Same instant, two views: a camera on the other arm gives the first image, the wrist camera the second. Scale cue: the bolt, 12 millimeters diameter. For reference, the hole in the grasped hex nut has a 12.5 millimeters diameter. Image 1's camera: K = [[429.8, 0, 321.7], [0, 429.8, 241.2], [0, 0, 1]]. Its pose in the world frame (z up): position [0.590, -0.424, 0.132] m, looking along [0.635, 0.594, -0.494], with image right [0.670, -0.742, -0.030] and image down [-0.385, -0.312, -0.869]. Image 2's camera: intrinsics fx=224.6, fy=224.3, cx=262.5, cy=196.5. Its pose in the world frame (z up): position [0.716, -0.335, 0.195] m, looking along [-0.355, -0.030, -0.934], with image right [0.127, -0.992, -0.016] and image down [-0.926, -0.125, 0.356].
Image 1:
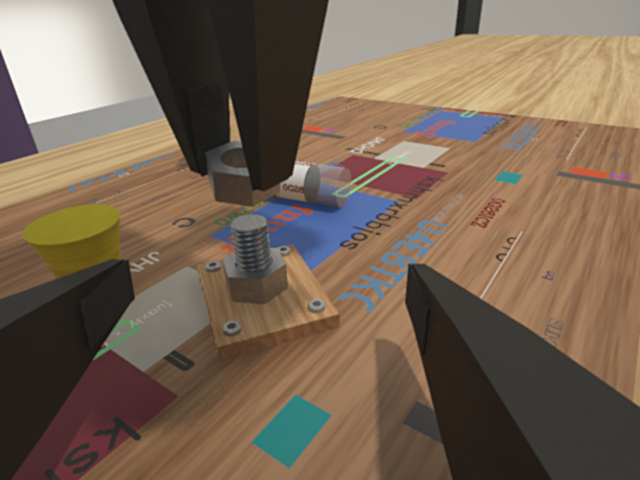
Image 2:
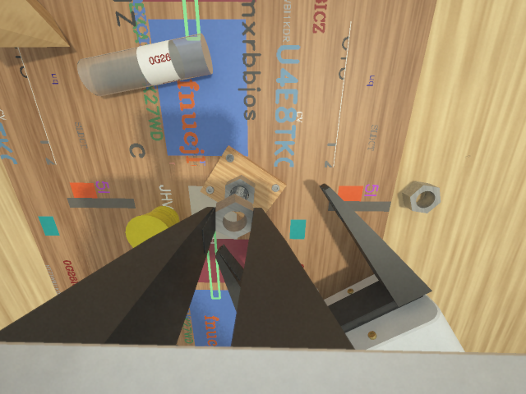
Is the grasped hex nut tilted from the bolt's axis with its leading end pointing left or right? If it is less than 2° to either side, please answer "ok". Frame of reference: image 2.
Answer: Left

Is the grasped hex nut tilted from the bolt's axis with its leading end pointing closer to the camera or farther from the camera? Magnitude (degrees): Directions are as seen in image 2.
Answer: Closer, 1°
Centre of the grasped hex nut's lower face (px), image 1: (244, 187)
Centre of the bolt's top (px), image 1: (248, 221)
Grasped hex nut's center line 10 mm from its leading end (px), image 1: (242, 158)
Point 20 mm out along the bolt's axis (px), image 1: (240, 161)
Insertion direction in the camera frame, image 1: [0.03, 0.87, 0.49]
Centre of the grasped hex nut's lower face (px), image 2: (234, 211)
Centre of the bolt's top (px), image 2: (236, 203)
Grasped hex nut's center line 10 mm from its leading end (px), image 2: (234, 221)
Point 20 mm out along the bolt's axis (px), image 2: (231, 218)
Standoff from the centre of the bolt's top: 0.0118 m
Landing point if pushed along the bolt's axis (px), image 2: (236, 203)
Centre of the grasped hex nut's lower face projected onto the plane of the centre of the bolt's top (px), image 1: (248, 222)

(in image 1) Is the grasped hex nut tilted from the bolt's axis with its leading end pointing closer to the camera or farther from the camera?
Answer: Farther

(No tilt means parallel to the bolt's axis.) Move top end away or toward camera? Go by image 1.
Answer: away
